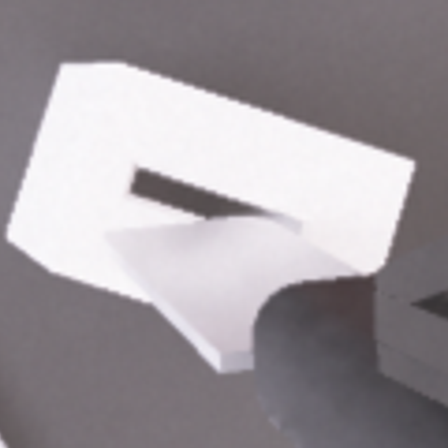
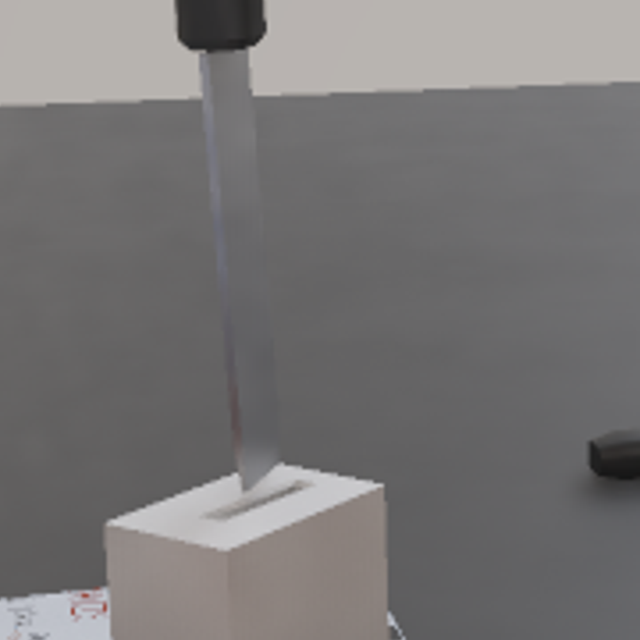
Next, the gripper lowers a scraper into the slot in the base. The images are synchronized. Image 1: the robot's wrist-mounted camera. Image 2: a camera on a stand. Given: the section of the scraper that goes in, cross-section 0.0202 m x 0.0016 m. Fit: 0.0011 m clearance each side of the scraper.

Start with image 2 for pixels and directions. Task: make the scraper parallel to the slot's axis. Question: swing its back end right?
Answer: Yes

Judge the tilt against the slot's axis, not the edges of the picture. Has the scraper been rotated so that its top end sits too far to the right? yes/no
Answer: no

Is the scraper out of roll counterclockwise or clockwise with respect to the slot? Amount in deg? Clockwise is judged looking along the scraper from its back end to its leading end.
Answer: 24 deg counterclockwise

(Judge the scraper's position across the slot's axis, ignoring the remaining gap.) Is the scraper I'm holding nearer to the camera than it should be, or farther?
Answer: It's farther than it should be.

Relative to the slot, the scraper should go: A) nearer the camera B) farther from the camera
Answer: A

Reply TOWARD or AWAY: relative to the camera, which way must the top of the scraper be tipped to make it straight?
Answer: TOWARD

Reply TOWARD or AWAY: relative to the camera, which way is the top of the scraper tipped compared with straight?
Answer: AWAY

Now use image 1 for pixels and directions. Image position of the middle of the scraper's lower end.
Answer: (175, 226)

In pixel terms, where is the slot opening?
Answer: (218, 207)

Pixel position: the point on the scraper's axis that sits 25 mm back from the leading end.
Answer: (217, 257)

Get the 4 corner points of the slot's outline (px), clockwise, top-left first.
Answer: (138, 165), (306, 220), (297, 249), (129, 194)

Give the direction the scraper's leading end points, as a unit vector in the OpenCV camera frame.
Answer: [-0.13, 0.03, 0.99]

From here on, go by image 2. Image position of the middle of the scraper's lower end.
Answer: (261, 478)

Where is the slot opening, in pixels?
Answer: (259, 499)

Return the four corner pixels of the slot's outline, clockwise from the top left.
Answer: (205, 515), (294, 480), (311, 484), (222, 519)

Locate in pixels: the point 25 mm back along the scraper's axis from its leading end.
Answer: (248, 336)

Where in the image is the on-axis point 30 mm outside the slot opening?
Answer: (251, 329)

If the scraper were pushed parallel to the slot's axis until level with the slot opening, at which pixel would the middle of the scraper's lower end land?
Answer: (261, 488)

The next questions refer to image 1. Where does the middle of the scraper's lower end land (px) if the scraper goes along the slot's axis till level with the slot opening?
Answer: (172, 225)

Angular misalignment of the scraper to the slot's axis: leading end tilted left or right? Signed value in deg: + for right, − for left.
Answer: 1

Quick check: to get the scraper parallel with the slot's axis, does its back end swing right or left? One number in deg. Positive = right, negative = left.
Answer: 1
